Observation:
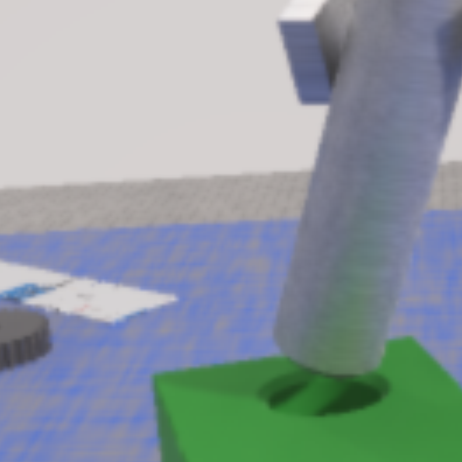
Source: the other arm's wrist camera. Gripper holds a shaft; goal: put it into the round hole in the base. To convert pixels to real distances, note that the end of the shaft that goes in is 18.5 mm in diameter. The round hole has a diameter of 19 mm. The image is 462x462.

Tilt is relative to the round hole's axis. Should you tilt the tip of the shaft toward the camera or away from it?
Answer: toward
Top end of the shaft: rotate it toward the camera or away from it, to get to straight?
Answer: Away
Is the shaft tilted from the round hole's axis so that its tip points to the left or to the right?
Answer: left
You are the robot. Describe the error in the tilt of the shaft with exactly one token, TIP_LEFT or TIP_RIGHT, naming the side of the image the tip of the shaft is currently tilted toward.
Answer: TIP_LEFT
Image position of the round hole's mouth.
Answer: (323, 390)
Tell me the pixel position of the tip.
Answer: (324, 355)
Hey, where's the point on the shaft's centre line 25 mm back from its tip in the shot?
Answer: (361, 219)
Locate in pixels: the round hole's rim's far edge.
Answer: (322, 370)
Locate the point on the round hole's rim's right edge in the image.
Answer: (380, 386)
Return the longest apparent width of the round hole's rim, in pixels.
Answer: 114
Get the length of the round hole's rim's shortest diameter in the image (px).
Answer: 41
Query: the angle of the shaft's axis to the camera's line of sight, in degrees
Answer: 62
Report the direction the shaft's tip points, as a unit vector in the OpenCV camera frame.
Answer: [-0.21, 0.86, 0.47]
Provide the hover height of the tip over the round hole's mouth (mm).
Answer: 6
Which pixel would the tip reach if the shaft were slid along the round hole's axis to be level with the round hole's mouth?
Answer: (326, 388)
